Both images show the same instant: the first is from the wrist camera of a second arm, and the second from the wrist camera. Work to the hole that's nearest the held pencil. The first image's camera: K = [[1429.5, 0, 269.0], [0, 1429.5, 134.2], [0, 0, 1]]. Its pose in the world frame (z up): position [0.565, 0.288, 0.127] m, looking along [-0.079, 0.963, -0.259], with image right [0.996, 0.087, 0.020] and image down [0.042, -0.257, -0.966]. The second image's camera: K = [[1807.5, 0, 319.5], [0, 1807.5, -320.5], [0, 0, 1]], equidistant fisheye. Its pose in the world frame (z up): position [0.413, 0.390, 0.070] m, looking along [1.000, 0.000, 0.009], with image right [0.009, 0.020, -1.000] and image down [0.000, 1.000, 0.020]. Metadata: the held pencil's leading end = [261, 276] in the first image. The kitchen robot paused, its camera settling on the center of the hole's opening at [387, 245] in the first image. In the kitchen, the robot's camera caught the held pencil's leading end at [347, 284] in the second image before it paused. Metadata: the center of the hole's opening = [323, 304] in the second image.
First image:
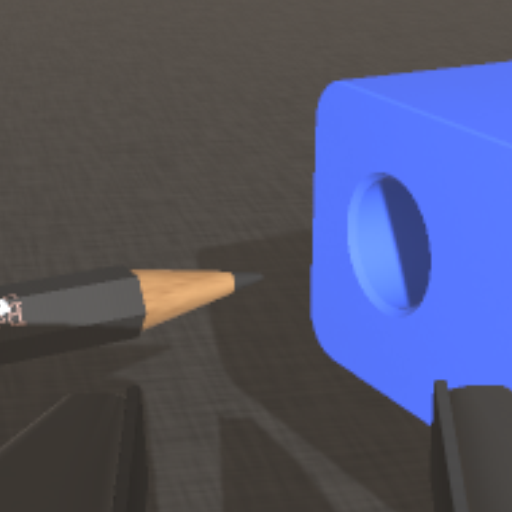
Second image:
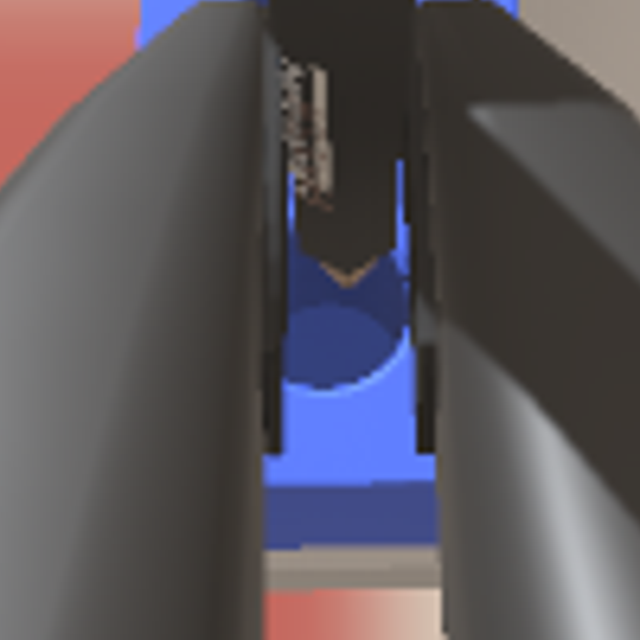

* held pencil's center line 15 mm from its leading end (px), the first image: [139, 299]
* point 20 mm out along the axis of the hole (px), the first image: [235, 272]
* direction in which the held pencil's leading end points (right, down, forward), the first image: [0.87, -0.11, 0.49]
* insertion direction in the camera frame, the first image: [0.87, -0.11, 0.49]
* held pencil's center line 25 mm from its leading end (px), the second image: [345, 183]
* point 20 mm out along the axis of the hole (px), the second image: [319, 237]
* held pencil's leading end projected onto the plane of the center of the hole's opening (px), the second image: [348, 330]
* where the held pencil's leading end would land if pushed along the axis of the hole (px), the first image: [374, 255]

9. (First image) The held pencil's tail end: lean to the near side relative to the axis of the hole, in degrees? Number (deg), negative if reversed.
0

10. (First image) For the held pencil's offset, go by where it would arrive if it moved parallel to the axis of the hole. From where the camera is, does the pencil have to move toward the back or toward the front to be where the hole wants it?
front

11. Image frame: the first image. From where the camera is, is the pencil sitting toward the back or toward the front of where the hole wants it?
back

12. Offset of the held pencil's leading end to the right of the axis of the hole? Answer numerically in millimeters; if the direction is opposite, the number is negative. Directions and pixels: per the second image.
2.1
